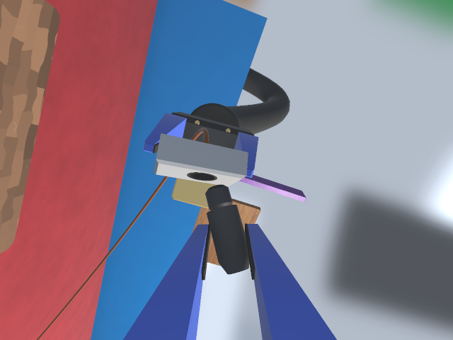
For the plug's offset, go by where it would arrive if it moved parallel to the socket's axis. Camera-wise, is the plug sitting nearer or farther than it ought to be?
farther
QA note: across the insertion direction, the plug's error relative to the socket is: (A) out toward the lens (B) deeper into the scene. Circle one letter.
B
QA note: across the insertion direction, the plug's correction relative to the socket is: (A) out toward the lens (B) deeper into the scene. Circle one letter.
A
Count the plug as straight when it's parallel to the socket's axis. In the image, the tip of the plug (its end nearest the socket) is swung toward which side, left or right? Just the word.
left
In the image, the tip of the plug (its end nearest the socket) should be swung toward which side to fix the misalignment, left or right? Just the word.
right
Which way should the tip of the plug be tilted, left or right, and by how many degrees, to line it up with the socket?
Right, 20 degrees
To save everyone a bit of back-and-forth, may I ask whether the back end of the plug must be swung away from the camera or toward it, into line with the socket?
Away
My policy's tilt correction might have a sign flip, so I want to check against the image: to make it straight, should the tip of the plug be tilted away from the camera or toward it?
The tip should be tilted toward the camera.
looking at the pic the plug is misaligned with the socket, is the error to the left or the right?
to the right
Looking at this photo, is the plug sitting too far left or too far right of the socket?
It's sitting too far right.
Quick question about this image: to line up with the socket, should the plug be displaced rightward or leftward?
It should be displaced leftward.
